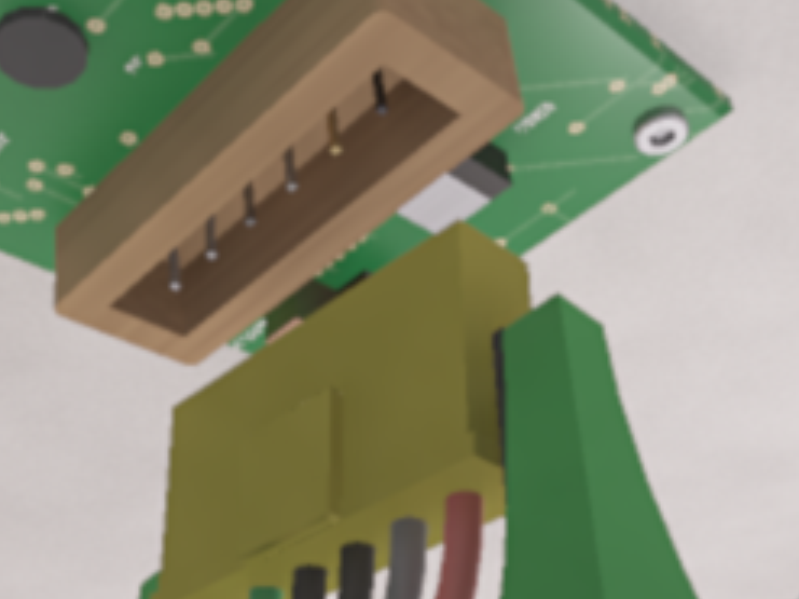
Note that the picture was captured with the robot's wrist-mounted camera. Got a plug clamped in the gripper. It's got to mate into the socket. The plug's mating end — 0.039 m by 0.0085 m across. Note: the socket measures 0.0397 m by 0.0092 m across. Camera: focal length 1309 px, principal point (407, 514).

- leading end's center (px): (336, 338)
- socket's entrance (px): (271, 217)
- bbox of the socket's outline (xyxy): [107, 63, 462, 337]
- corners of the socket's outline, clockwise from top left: (107, 306), (383, 63), (462, 114), (184, 337)
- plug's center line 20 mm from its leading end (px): (334, 536)
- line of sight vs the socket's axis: 50.1°
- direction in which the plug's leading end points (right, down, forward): [-0.02, -0.89, 0.45]
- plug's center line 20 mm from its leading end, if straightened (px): (356, 534)
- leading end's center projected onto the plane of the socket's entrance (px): (326, 245)
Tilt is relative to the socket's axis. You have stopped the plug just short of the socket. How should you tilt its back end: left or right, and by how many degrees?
Right, 5.5°
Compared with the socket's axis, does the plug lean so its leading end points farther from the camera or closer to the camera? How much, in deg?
closer, 0.2°
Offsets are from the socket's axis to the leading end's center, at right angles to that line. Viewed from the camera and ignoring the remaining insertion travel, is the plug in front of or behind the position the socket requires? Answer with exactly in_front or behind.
behind
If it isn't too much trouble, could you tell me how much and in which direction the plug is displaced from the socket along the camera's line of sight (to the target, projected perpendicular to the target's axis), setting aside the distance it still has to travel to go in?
4.5 mm away from the camera
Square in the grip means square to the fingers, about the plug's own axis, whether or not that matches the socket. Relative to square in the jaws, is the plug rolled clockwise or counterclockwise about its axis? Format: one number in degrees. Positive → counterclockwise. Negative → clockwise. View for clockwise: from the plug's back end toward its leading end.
-0.3
